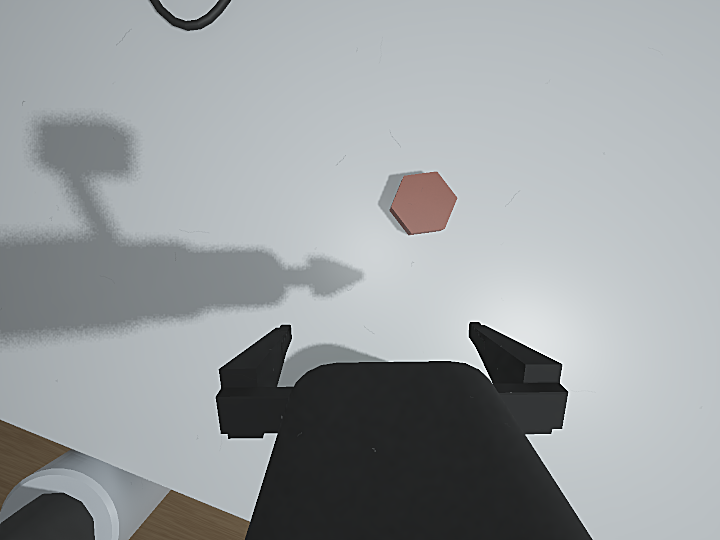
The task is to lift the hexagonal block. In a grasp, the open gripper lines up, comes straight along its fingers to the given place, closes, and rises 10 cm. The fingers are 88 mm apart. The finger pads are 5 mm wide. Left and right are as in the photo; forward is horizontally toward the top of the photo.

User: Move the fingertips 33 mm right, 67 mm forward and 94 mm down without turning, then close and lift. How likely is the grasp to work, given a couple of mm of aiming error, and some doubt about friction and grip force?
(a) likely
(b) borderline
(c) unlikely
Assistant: b
